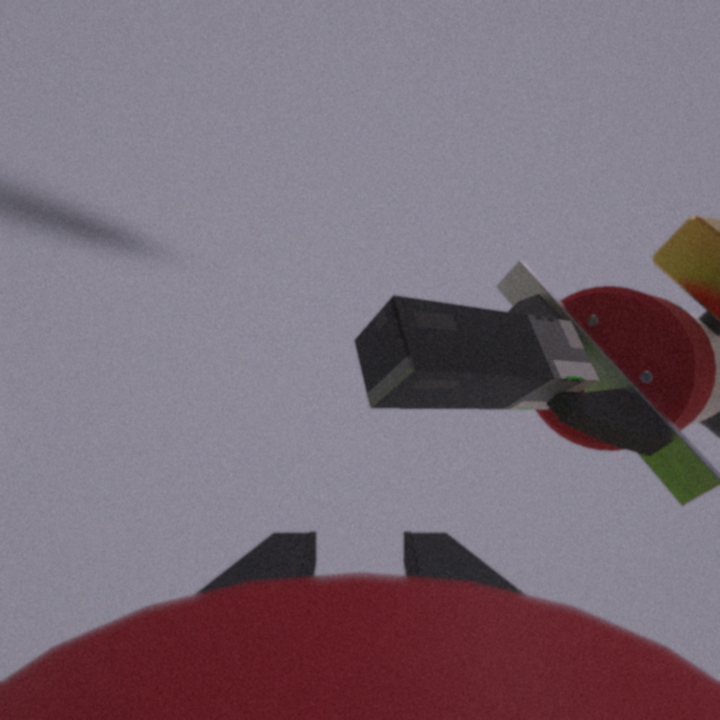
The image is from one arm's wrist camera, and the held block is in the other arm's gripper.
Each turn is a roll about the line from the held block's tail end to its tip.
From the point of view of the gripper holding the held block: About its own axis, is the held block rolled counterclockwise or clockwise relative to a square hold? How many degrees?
11.7° counterclockwise
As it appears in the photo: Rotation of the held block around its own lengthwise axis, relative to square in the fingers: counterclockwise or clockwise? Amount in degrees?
11.7° clockwise
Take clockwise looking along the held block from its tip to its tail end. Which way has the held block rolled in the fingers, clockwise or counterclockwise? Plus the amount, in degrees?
11.7° clockwise
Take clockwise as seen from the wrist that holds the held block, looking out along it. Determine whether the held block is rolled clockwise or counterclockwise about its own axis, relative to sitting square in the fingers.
counterclockwise
